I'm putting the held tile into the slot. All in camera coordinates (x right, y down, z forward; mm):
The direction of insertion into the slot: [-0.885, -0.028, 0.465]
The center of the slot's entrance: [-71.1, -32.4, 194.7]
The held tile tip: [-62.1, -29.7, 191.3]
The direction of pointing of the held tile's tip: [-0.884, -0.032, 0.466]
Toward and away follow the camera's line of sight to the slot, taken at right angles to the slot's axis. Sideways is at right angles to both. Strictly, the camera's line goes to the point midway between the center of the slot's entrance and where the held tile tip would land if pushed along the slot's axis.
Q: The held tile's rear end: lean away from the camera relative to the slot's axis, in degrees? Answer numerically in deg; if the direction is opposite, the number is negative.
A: 0

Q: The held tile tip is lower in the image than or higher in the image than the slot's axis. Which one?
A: lower

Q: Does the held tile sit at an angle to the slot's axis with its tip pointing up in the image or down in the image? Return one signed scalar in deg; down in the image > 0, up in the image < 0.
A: 0

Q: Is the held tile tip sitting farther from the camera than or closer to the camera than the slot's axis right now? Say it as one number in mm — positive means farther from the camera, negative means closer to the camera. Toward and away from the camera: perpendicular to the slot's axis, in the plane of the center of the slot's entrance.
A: +0.7
